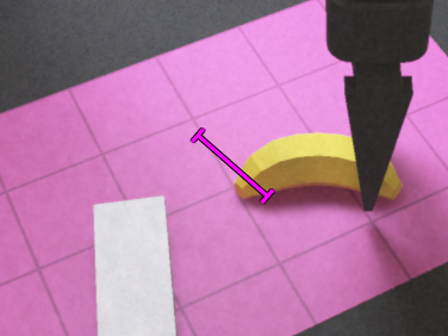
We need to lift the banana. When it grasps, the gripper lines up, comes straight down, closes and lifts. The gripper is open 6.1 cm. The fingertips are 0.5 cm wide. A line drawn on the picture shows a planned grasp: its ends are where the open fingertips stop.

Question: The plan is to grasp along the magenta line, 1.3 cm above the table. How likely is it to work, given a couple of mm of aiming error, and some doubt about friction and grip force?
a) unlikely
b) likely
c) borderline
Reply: a
